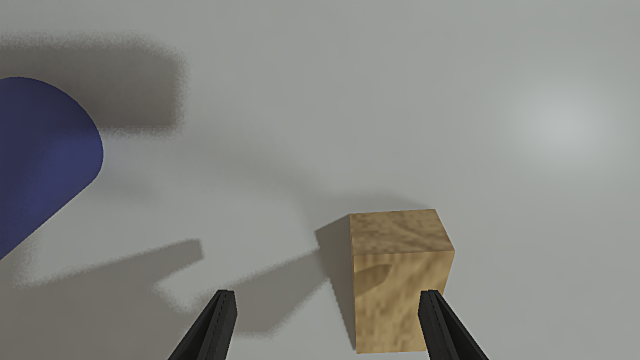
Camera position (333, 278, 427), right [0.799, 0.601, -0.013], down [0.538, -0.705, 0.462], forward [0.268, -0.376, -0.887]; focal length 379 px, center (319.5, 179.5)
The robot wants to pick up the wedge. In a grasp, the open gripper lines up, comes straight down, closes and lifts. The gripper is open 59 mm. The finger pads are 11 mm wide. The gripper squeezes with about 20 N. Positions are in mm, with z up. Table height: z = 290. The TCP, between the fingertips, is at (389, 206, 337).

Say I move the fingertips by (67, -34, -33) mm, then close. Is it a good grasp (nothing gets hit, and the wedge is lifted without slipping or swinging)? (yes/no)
no
